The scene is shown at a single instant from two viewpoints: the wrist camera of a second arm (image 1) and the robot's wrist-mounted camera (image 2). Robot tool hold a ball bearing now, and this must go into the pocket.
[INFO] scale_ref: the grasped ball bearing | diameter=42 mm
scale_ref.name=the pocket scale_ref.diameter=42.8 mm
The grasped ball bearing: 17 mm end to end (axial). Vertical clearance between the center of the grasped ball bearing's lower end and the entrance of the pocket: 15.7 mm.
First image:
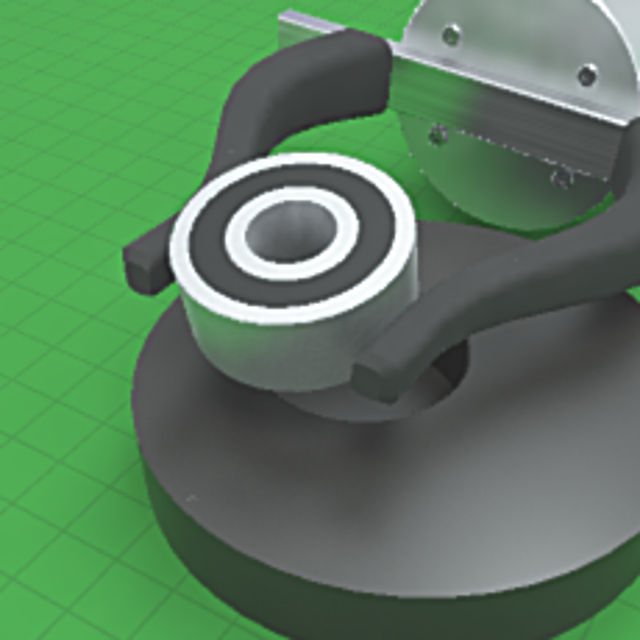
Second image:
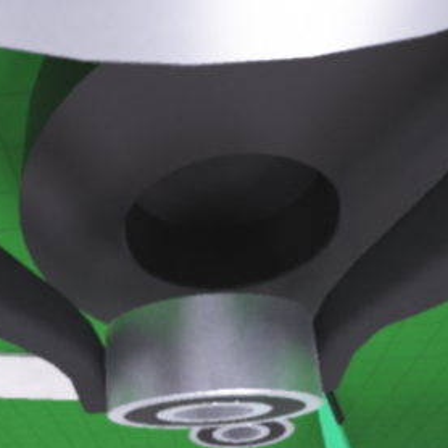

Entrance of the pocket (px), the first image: x=362, y=346
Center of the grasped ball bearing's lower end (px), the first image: x=304, y=302
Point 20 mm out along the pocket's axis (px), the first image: x=363, y=262
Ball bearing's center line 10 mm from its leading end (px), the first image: x=296, y=262
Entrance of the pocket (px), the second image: x=230, y=232
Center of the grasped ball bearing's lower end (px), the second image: x=206, y=329
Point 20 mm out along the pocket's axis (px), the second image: x=240, y=319
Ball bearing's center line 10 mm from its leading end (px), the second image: x=210, y=377
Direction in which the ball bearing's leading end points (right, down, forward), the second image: [-0.04, -0.95, 0.31]
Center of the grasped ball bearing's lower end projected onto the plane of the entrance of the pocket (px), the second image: x=200, y=266
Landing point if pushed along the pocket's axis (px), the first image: x=306, y=367
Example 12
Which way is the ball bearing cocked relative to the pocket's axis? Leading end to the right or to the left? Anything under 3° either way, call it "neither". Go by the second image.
neither
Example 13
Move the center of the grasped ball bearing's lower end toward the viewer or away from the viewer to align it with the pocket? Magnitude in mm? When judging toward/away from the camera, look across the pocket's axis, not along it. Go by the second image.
10.8 mm toward
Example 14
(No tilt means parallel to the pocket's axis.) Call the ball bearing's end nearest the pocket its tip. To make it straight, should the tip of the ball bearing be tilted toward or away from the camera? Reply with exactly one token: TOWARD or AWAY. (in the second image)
AWAY
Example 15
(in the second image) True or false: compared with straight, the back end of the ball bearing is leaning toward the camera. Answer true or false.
false
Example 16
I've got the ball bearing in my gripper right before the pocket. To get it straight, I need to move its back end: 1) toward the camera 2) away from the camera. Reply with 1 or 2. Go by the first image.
2
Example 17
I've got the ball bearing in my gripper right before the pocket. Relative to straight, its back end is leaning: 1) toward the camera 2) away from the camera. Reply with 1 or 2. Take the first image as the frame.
1
